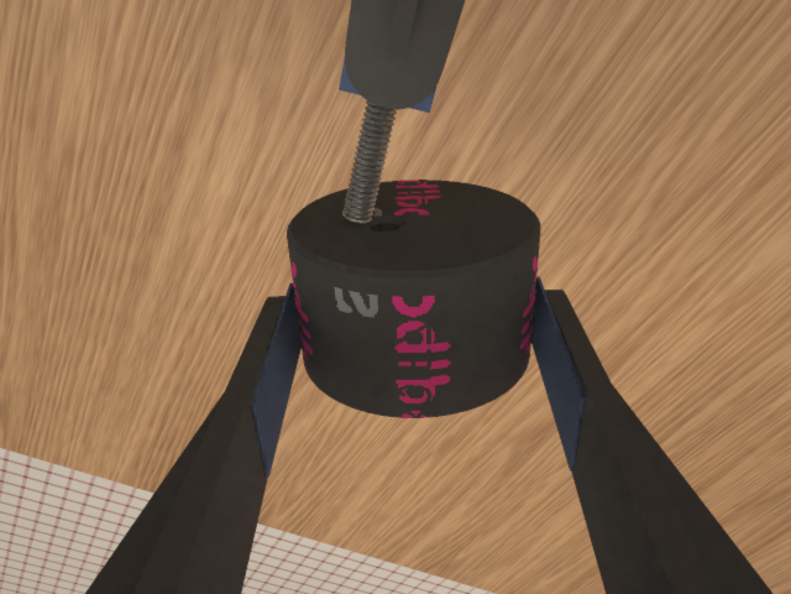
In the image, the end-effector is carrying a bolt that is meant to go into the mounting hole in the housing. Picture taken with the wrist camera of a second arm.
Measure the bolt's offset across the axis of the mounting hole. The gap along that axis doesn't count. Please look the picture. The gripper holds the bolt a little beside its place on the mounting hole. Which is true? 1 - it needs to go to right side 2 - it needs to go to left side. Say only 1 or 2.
1

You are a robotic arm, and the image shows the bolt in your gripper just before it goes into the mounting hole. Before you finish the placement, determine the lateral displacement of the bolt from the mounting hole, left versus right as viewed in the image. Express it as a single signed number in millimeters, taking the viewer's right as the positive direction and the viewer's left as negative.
-5.5 mm

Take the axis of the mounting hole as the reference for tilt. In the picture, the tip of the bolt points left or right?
left

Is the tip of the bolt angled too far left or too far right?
Too far left

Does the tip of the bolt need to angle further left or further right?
Further right
